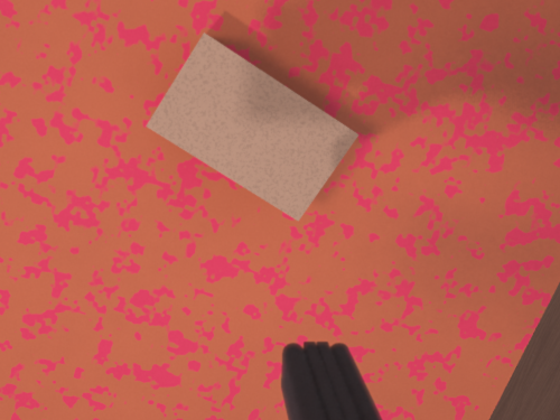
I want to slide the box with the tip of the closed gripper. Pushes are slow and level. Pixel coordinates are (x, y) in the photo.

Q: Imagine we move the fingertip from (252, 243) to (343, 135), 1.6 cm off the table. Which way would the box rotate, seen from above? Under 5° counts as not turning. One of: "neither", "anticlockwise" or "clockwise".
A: anticlockwise
